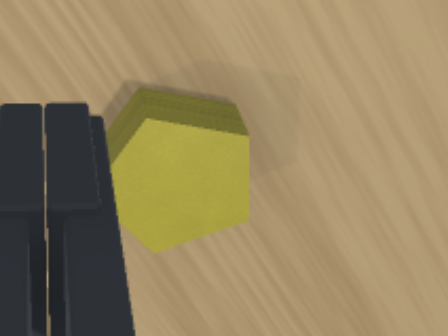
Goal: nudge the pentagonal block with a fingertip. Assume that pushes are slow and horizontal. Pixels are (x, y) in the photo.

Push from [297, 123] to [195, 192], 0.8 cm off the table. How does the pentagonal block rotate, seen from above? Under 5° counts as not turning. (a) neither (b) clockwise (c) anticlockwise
b
